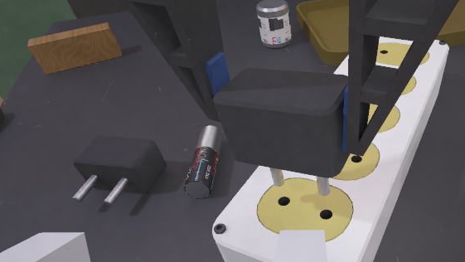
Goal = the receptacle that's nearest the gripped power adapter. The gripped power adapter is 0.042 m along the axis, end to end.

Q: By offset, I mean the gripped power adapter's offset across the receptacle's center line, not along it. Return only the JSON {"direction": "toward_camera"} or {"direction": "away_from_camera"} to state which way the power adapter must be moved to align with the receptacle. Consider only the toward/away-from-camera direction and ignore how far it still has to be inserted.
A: {"direction": "toward_camera"}
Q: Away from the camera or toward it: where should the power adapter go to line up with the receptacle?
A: Toward it
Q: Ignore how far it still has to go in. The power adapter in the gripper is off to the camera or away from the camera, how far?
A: Away from the camera, 1 mm.
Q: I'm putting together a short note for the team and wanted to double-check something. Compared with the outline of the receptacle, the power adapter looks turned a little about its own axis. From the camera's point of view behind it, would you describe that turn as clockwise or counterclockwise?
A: Counterclockwise
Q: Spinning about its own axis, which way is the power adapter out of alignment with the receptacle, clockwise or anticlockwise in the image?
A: It's out anticlockwise.
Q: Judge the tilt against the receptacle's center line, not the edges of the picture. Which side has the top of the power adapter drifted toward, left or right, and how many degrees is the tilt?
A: Left, 3.3°
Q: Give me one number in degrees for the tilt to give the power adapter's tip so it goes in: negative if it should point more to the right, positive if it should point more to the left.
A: +3.3°
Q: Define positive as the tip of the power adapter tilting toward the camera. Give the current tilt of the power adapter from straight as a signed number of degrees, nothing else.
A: 3.0
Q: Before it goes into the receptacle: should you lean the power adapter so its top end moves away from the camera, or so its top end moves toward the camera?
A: toward
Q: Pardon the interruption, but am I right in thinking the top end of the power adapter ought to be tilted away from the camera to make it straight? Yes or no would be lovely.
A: No
